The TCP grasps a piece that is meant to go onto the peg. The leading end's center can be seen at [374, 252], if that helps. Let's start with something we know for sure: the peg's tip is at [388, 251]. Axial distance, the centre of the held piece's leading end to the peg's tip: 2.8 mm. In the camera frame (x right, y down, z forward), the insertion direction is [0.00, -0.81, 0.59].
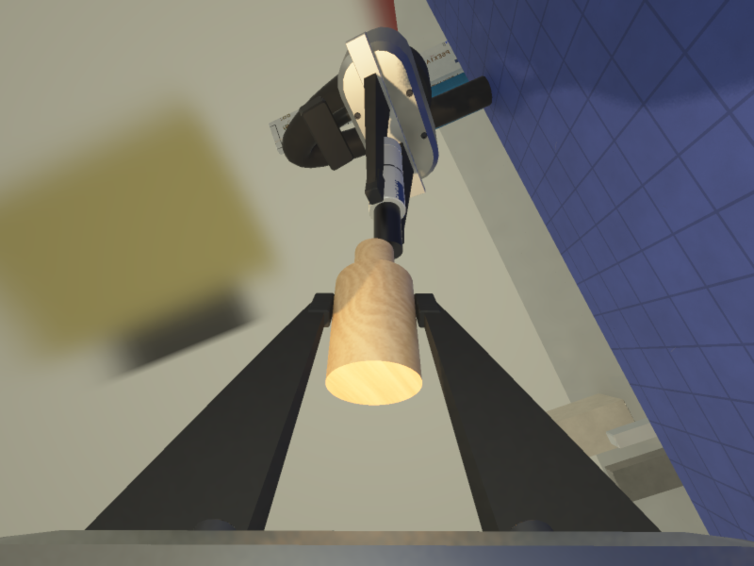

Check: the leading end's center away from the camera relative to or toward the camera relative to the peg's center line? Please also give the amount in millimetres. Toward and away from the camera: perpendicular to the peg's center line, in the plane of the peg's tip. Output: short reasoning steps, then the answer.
Leading end at [374, 252], peg at [388, 251]
Gap along the axis ≈ 2.8 mm
Pushed straight on, it lands at [374, 248]
Its miss has a component of 3.0 px toward the camera
Scale that way ≈ 1.29 px/mm
Offset = 3.0 / 1.29 = 2.3 mm
So: Toward, 2.3 mm
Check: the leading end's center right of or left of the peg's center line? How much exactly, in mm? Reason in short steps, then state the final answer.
Leading end at [374, 252], peg at [388, 251]
Gap along the axis ≈ 2.8 mm
Pushed straight on, it lands at [374, 248]
Its miss has a component of 13.9 px left
Scale that way ≈ 1.95 px/mm
Offset = 13.9 / 1.95 = 7.1 mm
So: Left, 7.1 mm
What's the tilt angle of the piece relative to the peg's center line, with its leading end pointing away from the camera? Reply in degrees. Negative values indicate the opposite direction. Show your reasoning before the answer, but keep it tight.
If it were straight, the piece would be seen about 49° from end-on
It's seen about 43° from end-on
Its rear end leans 49 - 43 = 6° toward the camera, so its leading end points away from the camera
So: 6
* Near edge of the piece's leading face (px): [373, 237]
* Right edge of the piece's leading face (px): [393, 252]
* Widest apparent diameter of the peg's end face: 29 px
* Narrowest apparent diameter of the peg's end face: 19 px
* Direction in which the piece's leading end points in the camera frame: [0.00, -0.74, 0.67]
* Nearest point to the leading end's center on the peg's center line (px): [388, 255]
